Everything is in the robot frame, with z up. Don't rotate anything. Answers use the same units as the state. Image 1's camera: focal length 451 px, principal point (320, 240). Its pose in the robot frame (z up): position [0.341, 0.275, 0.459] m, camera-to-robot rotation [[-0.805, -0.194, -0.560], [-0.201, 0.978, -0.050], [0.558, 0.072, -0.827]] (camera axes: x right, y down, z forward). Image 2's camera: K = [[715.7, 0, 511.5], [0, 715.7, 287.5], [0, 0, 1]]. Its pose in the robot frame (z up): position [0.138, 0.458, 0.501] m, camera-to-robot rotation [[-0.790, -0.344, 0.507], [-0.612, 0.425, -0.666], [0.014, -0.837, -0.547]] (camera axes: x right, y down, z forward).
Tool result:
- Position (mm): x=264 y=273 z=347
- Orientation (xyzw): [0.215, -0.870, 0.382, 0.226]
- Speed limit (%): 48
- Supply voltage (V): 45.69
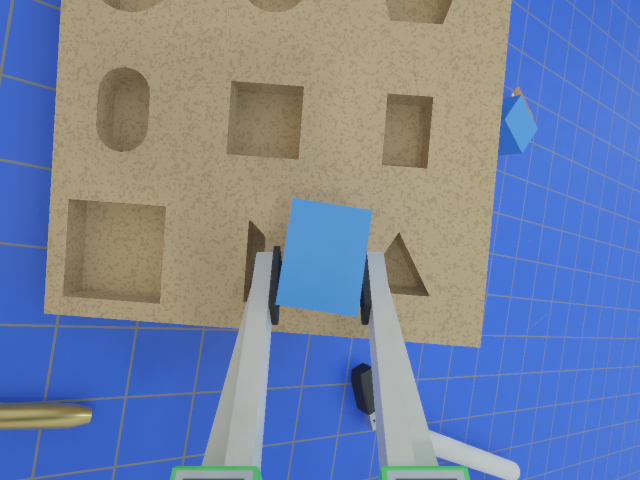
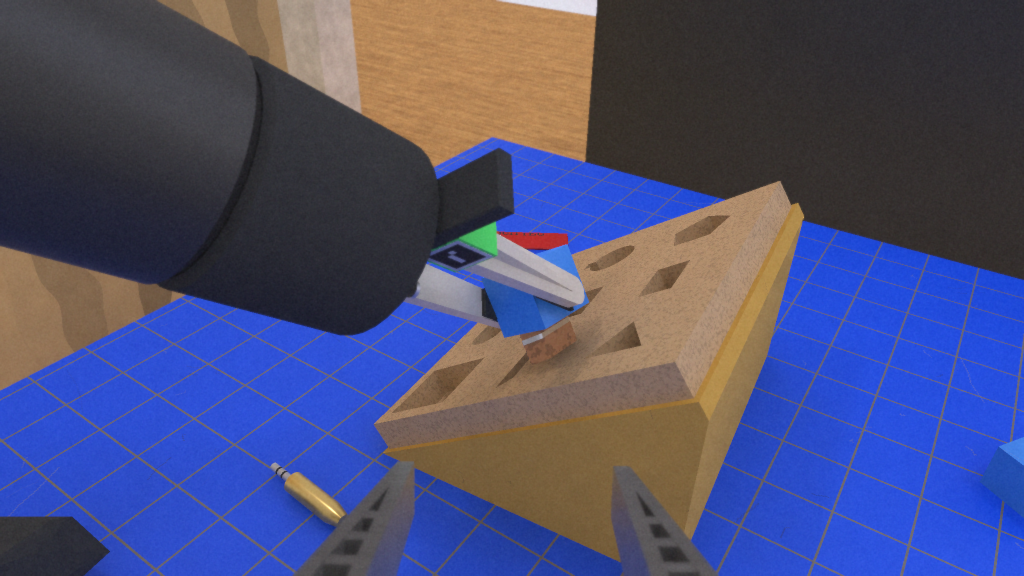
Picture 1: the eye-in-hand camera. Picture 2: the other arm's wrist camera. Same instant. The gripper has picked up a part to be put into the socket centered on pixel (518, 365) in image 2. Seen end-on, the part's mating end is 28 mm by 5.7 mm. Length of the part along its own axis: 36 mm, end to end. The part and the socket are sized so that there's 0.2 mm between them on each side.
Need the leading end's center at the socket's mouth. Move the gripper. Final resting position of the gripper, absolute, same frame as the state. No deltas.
x=281 y=275 z=332
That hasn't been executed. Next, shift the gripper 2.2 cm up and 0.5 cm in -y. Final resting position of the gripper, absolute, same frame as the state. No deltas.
x=264 y=268 z=369
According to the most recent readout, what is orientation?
[0.215, -0.870, 0.382, 0.226]
